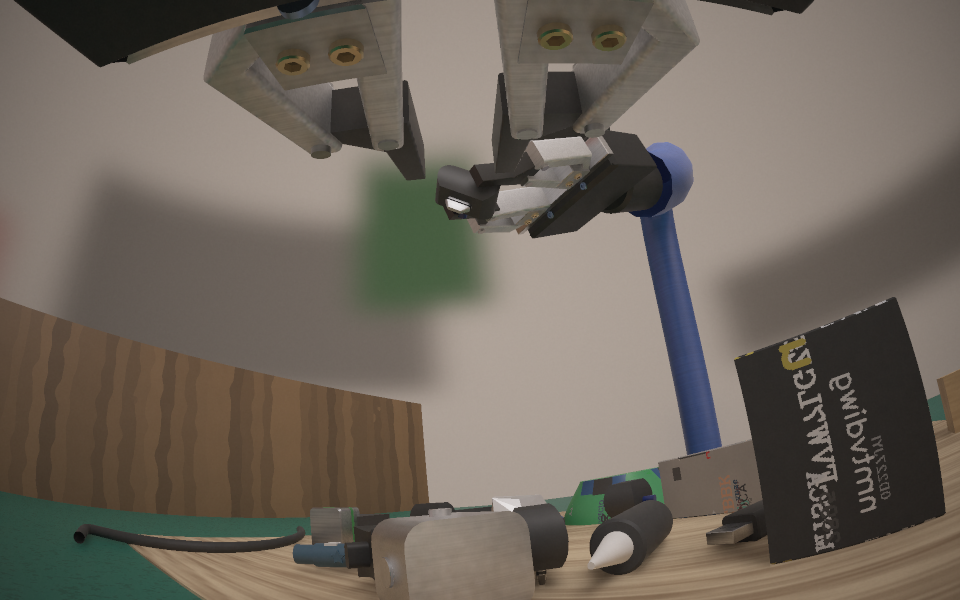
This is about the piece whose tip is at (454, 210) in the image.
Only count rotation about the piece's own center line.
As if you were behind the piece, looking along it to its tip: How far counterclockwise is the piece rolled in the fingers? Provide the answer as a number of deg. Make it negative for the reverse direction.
-24

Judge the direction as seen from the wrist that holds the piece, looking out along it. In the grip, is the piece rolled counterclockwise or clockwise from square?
Clockwise
